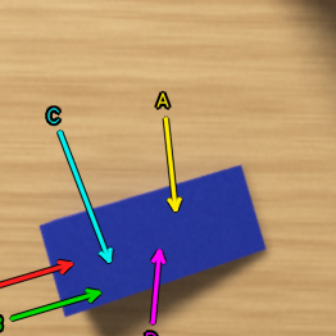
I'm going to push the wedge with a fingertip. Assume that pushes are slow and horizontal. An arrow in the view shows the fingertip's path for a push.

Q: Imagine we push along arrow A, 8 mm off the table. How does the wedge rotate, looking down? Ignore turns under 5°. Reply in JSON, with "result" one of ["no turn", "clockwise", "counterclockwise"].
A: {"result": "clockwise"}
